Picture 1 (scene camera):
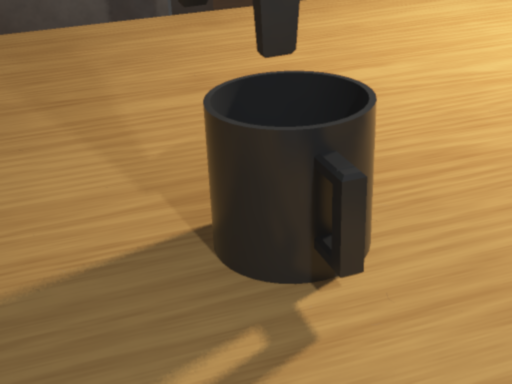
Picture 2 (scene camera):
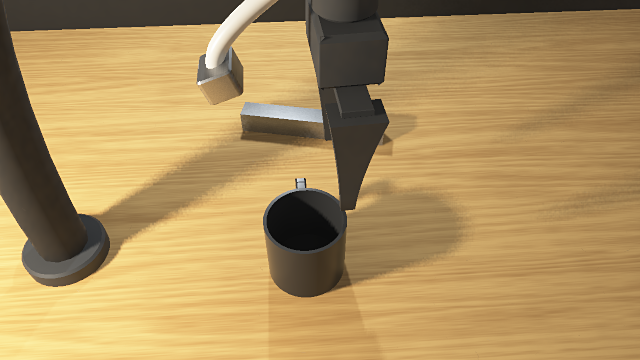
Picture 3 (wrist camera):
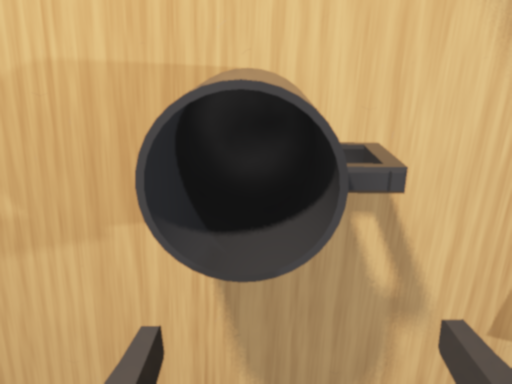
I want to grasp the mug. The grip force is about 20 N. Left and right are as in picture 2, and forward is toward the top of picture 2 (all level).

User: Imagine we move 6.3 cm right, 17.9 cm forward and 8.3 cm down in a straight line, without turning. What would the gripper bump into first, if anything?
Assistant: Nothing
